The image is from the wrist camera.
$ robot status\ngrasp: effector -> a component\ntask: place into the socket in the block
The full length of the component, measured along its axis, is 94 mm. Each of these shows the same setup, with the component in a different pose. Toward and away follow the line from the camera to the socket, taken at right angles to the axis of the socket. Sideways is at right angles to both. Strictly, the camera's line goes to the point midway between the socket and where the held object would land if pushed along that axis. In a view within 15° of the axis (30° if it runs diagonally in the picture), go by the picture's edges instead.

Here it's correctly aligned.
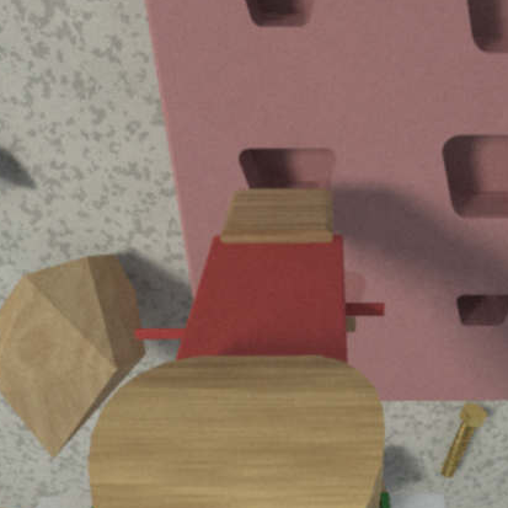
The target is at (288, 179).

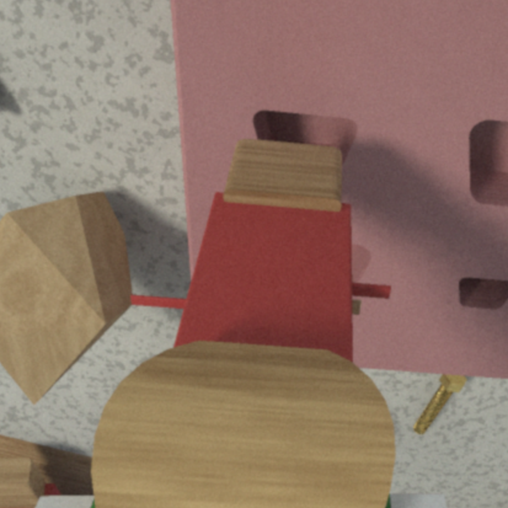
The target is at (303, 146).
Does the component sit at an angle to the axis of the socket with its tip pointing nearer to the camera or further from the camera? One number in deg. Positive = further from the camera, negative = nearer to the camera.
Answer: 0
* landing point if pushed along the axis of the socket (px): (292, 133)
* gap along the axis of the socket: 16.4 mm

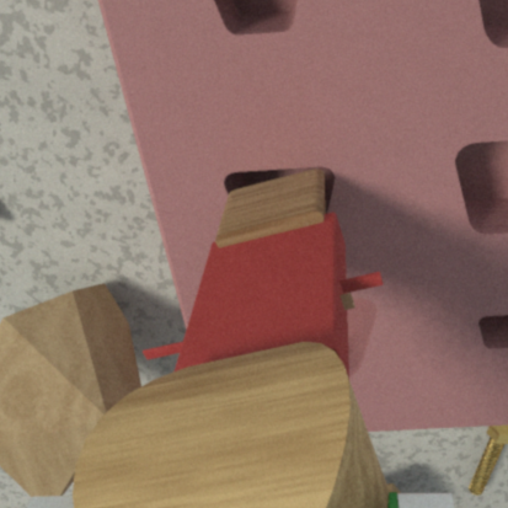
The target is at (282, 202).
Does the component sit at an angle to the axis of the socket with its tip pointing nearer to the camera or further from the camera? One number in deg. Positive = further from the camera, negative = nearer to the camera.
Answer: 0
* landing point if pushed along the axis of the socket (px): (283, 204)
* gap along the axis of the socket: 0.2 mm

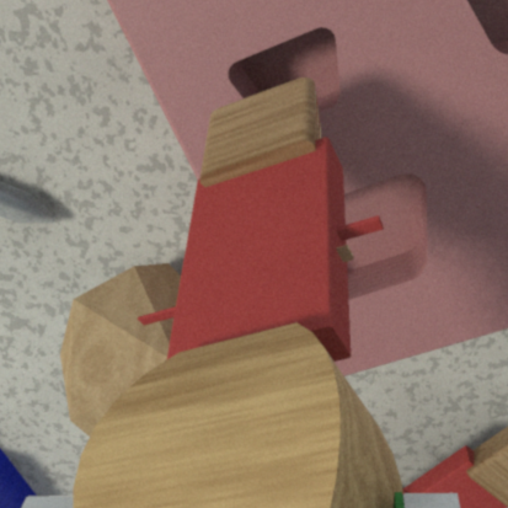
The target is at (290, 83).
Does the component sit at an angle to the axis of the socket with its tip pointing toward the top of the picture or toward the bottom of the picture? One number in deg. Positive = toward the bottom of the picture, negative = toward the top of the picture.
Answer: -21
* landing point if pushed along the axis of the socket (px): (280, 104)
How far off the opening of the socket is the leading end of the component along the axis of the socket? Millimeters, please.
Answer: Hard to tell when looking along the axis: probably 4 to 19 mm. A look from the side would help.

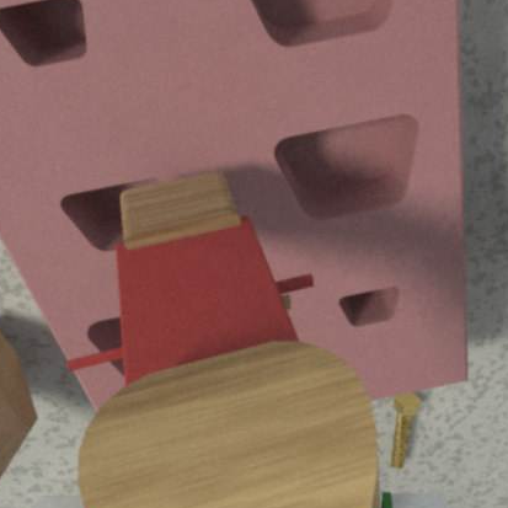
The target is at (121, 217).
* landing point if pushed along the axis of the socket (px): (181, 186)
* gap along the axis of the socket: 10.5 mm

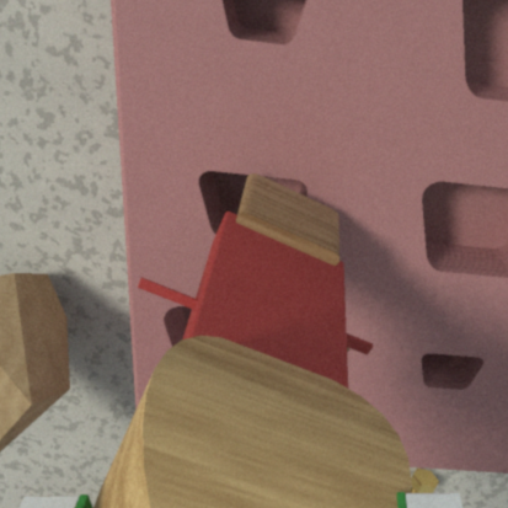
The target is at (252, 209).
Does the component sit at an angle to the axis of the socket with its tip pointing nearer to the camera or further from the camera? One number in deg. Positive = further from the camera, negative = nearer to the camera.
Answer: -4
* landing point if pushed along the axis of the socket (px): (284, 212)
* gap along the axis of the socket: 2.2 mm

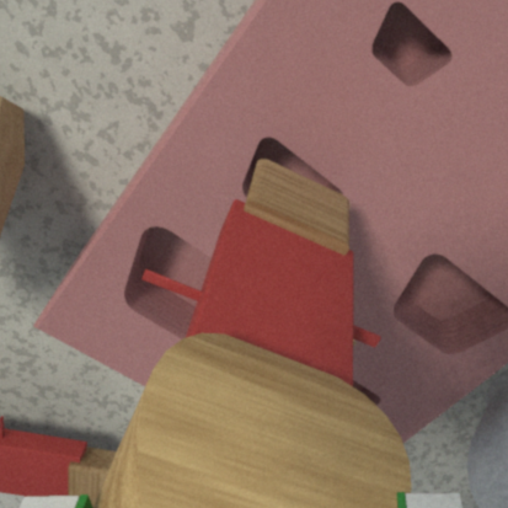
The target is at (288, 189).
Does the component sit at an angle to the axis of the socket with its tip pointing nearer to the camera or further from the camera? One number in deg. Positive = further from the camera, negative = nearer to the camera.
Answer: -3
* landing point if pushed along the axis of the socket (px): (296, 182)
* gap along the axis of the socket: 10.4 mm

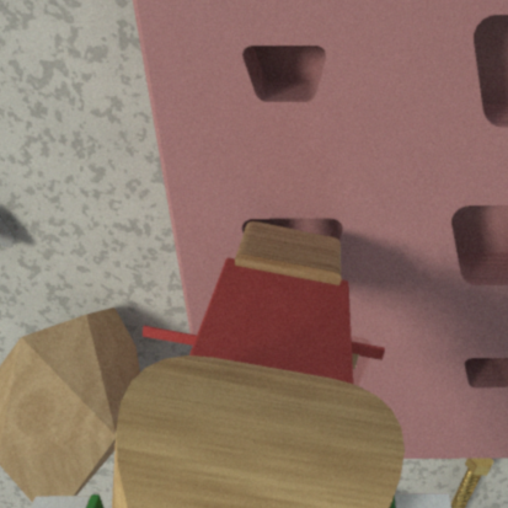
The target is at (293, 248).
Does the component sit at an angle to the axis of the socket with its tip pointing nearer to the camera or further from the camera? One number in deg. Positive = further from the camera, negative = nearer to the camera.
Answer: 7
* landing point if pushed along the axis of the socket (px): (291, 240)
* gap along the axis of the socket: 6.9 mm
